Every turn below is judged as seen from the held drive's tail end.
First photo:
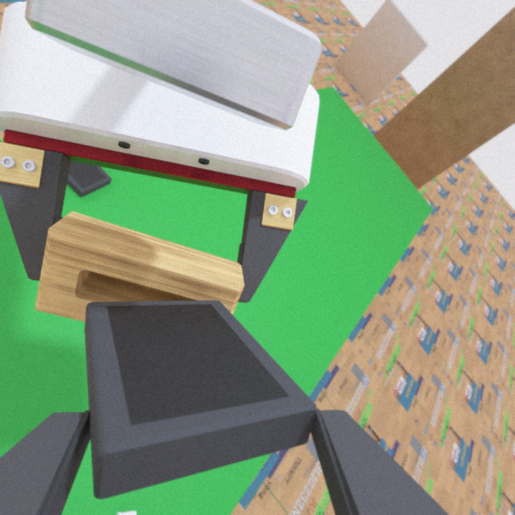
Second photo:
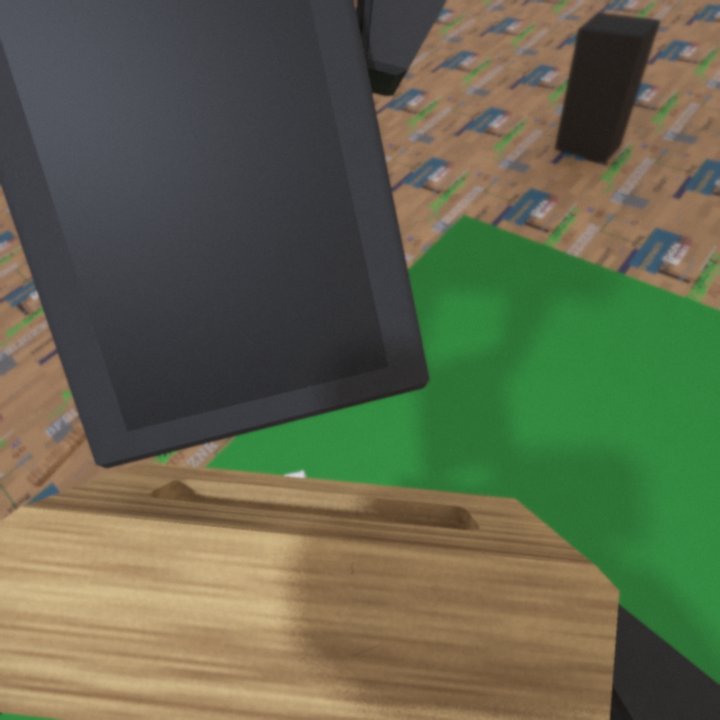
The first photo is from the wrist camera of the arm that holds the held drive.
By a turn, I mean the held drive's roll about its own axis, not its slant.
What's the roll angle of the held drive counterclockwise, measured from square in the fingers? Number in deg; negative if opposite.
-5

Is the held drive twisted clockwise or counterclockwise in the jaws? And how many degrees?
Clockwise, 5 degrees

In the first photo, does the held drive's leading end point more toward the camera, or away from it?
Away
